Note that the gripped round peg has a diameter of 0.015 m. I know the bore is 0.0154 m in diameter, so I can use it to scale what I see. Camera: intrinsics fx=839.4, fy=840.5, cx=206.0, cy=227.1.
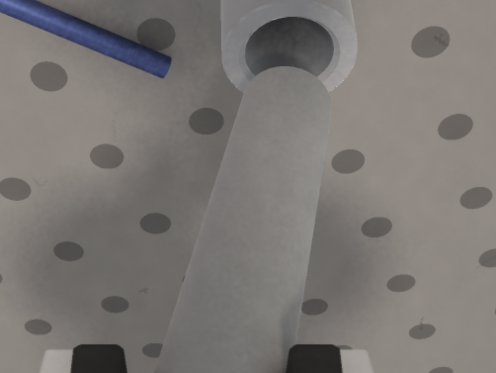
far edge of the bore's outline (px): (292, 89)
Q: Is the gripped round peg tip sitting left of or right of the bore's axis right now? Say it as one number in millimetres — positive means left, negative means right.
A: +1.2
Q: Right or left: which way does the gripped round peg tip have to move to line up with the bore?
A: right
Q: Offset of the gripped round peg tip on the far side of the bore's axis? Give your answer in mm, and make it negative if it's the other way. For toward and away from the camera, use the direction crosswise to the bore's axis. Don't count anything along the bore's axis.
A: +2.0
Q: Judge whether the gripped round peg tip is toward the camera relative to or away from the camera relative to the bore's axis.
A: away
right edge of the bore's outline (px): (334, 51)
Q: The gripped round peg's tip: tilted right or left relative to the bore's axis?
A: right
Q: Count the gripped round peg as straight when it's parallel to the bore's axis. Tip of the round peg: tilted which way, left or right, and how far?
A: 9° to the right
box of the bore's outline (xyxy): [245, 20, 334, 89]
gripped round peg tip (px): (286, 106)
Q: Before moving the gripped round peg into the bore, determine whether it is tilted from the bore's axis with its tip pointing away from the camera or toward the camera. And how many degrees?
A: away, 15°
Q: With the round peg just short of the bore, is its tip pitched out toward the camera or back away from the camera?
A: Back away from the camera
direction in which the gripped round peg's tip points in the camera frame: [0.19, -0.62, 0.76]
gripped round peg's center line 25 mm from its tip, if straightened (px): (296, 225)
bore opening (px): (289, 56)
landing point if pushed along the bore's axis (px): (283, 66)
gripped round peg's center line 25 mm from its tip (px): (265, 194)
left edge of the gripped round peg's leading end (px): (242, 107)
